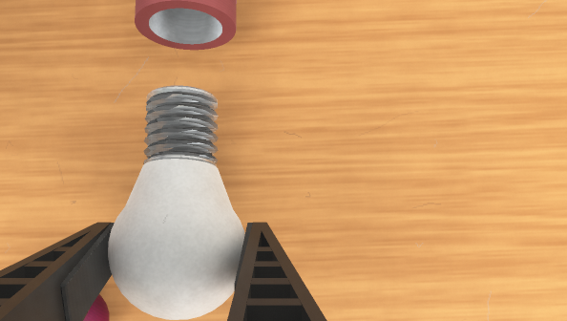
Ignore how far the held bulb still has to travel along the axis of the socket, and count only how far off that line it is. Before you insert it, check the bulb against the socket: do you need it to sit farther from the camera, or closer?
Farther
